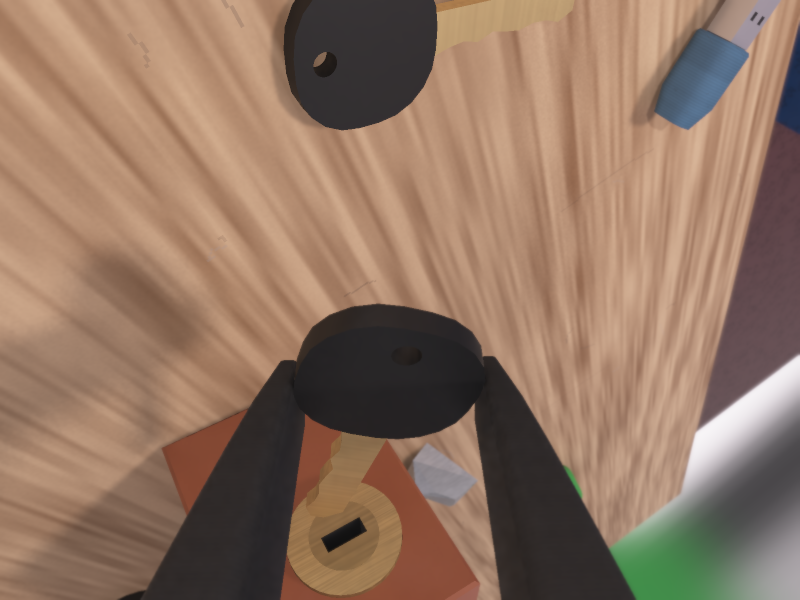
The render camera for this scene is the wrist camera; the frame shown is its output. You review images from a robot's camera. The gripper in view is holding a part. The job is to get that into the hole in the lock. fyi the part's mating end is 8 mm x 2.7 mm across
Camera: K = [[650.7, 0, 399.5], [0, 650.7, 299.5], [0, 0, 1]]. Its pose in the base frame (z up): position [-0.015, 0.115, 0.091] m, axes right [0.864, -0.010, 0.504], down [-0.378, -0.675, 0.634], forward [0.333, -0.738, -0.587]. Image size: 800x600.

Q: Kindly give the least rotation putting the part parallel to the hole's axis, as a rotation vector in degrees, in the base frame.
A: [-9, 0, 17]
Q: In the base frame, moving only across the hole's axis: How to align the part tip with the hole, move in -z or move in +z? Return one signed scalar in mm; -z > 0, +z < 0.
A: -2
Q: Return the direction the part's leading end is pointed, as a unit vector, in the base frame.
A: [-0.29, -0.94, -0.15]
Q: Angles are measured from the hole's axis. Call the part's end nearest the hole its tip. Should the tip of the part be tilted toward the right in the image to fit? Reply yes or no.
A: yes
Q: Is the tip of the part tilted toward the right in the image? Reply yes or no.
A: no
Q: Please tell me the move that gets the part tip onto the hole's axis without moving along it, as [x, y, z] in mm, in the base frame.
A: [3.5, 0.0, 1.8]
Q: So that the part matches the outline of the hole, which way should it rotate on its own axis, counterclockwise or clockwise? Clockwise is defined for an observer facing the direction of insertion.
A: Counterclockwise
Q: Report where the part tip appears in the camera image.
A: [317, 509]
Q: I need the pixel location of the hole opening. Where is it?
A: [344, 534]
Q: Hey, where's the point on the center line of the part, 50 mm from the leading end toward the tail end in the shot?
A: [406, 344]
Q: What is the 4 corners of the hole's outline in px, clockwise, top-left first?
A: [320, 538], [359, 516], [367, 531], [328, 553]
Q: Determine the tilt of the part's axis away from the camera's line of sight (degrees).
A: 27.5°
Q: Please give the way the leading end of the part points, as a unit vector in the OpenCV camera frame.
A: [-0.32, 0.65, 0.69]
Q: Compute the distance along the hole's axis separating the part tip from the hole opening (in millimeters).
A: 12 mm
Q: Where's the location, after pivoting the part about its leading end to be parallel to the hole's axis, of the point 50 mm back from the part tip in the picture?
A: [276, 336]
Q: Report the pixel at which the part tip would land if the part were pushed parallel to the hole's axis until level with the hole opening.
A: [323, 535]
